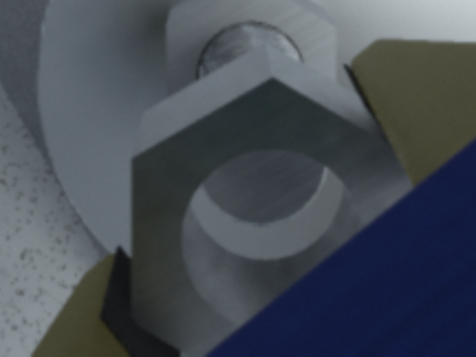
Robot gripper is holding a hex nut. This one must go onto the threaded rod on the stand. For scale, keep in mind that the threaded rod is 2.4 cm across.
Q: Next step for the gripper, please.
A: It's lined up and straight, so push it straight on.

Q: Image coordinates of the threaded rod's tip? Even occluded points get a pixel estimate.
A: [261, 159]

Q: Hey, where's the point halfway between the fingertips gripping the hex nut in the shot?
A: [262, 194]

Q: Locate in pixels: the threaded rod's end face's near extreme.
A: [253, 95]

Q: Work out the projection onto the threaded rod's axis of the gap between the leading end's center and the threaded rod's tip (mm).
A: 10 mm

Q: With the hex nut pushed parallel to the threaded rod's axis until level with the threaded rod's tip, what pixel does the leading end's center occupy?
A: [262, 158]
